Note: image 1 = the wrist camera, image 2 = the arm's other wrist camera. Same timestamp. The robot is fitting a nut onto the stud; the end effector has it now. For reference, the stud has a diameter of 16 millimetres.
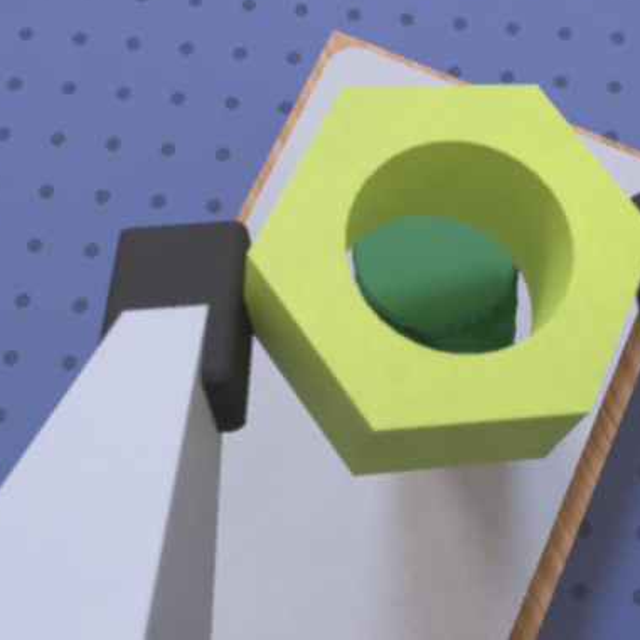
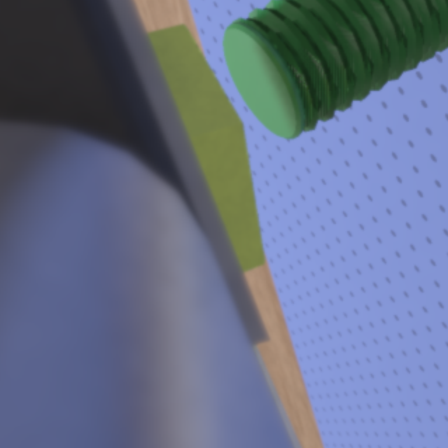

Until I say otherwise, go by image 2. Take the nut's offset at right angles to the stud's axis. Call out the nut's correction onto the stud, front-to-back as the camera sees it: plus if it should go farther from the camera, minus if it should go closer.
+7 mm
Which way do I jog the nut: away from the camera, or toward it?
away
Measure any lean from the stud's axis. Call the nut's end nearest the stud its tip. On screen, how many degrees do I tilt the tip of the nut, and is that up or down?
14°, up
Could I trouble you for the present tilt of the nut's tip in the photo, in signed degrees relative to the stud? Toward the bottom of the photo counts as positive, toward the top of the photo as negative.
+14°
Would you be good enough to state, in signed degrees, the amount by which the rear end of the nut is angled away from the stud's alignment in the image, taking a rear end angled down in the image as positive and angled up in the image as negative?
-14°
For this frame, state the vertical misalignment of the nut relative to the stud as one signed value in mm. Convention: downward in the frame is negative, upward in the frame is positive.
-4 mm
